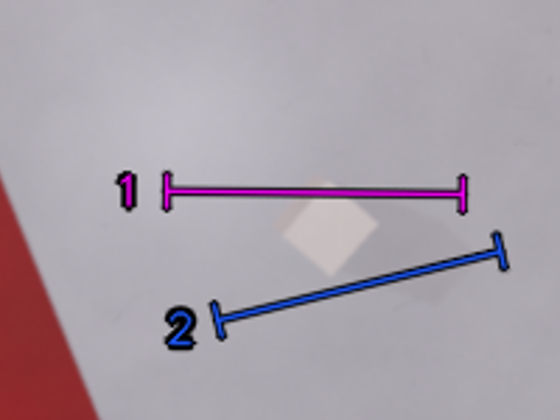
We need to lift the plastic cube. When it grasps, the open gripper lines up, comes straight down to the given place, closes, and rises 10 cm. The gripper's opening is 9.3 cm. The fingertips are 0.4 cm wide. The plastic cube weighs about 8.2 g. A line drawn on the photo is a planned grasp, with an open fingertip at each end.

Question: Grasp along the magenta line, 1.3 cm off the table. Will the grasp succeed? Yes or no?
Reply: No
